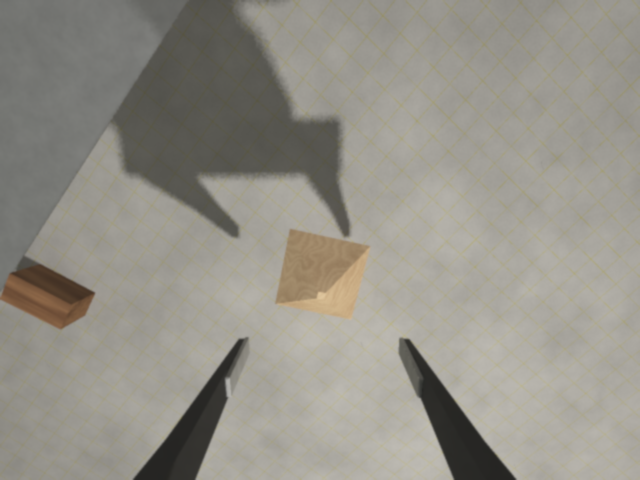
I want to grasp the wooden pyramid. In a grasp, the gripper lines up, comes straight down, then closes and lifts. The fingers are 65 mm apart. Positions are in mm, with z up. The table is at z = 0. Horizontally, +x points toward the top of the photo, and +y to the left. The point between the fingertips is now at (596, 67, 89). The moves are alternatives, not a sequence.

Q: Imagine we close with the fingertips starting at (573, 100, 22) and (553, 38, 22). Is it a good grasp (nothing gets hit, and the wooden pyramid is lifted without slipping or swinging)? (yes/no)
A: no

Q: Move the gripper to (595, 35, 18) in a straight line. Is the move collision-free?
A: No
